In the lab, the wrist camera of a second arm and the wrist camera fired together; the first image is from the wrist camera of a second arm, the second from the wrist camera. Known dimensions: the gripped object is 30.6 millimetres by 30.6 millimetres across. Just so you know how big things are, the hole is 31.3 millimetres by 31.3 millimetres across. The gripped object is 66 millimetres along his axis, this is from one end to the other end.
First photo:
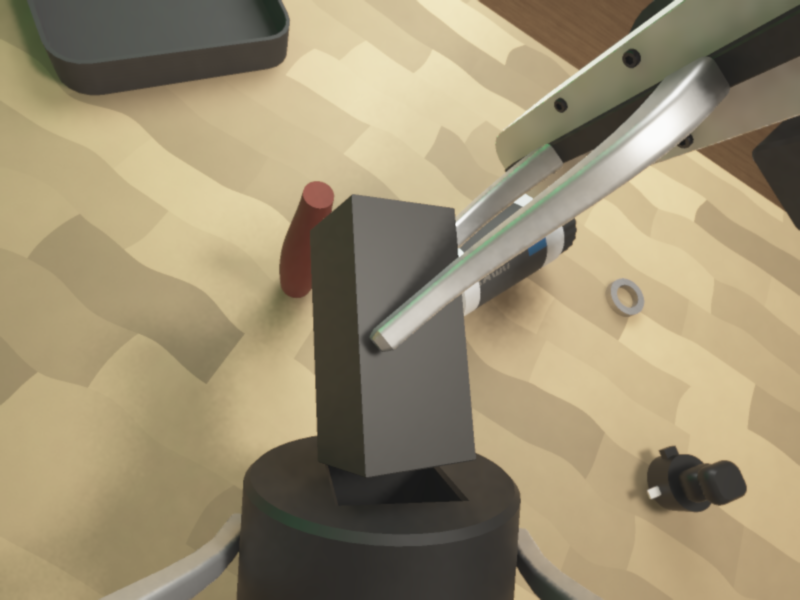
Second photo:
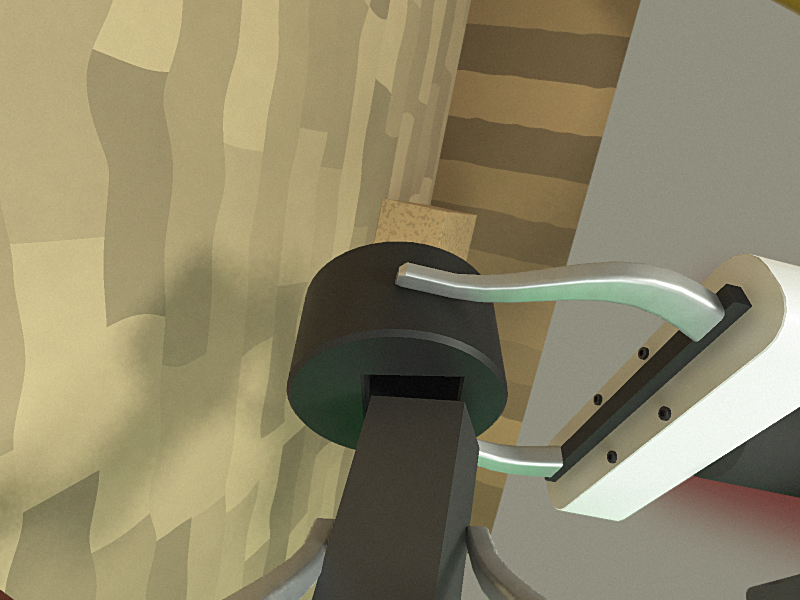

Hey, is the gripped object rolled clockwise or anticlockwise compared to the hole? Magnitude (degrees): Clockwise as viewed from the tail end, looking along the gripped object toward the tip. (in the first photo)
15.5° anticlockwise
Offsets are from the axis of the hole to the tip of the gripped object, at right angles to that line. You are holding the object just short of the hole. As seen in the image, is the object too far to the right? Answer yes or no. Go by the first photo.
Yes
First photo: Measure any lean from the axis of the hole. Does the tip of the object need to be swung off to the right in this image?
No.
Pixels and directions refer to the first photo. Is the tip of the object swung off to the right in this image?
Yes.
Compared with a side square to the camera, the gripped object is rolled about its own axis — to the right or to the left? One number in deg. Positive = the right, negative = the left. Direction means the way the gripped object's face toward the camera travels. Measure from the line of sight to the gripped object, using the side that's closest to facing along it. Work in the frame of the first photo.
28.2
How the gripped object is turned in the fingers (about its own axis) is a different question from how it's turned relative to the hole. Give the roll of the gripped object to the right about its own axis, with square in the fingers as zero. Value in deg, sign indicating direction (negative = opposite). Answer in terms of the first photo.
15.9
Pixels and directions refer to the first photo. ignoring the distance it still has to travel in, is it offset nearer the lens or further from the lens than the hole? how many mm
nearer the lens, 6 mm
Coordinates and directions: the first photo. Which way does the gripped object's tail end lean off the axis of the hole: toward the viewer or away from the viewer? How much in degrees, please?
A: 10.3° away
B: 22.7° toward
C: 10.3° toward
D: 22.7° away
A
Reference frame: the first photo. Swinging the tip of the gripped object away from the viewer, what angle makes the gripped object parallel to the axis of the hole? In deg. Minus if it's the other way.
10.3
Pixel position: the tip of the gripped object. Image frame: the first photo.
[393, 461]
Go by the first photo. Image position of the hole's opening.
[389, 476]
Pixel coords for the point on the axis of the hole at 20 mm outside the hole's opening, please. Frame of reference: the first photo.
[394, 403]
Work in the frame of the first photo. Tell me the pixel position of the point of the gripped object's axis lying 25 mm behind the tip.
[387, 365]
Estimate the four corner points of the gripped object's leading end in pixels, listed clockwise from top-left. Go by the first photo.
[317, 462], [413, 448], [476, 460], [365, 478]
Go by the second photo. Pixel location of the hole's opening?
[410, 404]
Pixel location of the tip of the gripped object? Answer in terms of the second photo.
[427, 421]
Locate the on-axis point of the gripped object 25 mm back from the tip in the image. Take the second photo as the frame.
[412, 496]
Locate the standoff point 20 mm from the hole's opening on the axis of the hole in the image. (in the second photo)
[410, 459]
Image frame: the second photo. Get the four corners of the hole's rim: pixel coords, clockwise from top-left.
[363, 376], [461, 378], [452, 429], [366, 426]
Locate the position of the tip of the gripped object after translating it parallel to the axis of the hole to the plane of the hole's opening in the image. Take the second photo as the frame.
[426, 405]
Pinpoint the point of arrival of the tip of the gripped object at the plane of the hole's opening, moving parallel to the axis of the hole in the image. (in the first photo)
[391, 484]
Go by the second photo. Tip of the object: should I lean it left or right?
Left.
